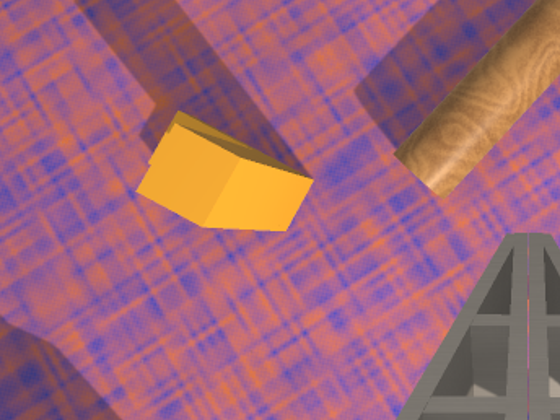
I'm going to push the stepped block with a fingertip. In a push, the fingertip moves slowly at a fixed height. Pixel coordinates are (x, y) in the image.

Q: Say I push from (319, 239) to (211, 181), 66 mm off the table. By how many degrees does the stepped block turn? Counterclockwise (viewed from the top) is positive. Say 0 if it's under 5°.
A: 0
